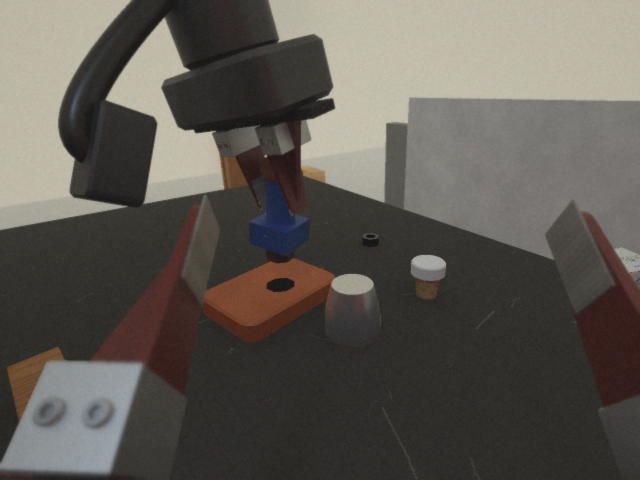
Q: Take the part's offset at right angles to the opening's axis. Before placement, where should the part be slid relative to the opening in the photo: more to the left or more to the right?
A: It should be slid more to the left.
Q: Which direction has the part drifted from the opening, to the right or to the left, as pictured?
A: It has drifted to the right.
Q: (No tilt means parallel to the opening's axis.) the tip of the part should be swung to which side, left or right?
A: right
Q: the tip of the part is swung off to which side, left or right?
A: left
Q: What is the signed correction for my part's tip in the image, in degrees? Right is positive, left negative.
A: 5°
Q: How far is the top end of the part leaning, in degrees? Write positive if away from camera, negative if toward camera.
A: -5°
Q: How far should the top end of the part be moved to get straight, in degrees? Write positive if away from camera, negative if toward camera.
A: +5°
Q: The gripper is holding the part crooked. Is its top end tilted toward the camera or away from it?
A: toward
